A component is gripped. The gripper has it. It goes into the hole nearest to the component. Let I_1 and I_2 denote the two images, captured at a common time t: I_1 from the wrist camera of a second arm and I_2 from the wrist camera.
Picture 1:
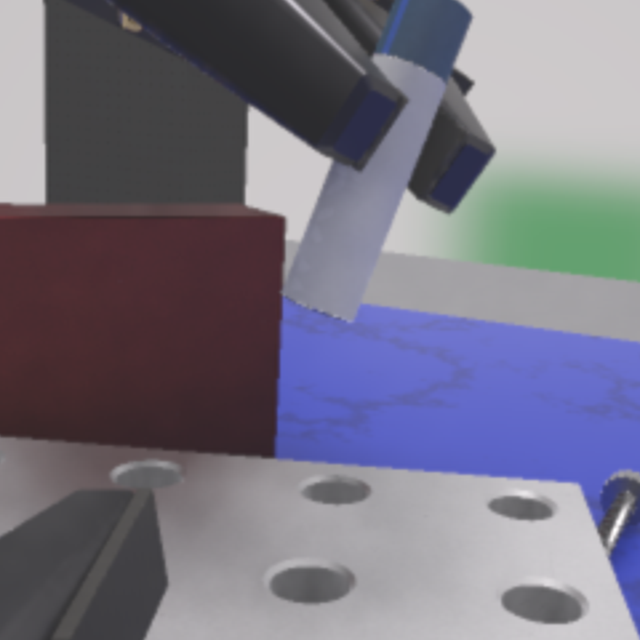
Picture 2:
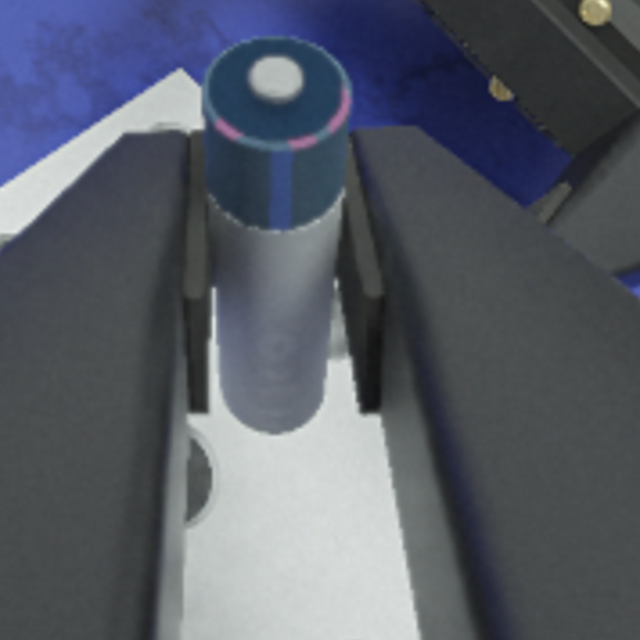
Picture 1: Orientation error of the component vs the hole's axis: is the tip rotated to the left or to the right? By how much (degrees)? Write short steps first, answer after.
Tip at (316, 308)
30 mm back along its center line: (398, 100)
If it were straight, that would be at (329, 80)
The difference has a component of 71.4 px to the right
At about 7.65 px/mm, that's 71.4 / 7.65 = 9.3 mm
Its tail end leans asin(9.3 / 30) = 18° that way, so its tip points to the left
Answer: 18 degrees left
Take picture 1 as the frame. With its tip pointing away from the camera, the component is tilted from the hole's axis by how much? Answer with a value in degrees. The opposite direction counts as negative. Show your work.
If it were straight, the component would be seen about 78° from end-on
It's seen about 85° from end-on
Its tail end leans 85 - 78 = 7° further from the camera, so its tip points nearer to the camera
Answer: -7
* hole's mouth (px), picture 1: (309, 579)
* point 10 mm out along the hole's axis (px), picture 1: (313, 514)
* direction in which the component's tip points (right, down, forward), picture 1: [-0.37, 0.93, 0.06]
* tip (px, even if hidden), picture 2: (271, 382)
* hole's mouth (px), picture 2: (171, 472)
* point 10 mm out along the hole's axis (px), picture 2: (193, 449)
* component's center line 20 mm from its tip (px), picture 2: (273, 272)
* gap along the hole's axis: 39.1 mm
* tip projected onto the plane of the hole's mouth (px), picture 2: (169, 490)
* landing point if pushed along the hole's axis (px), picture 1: (302, 573)
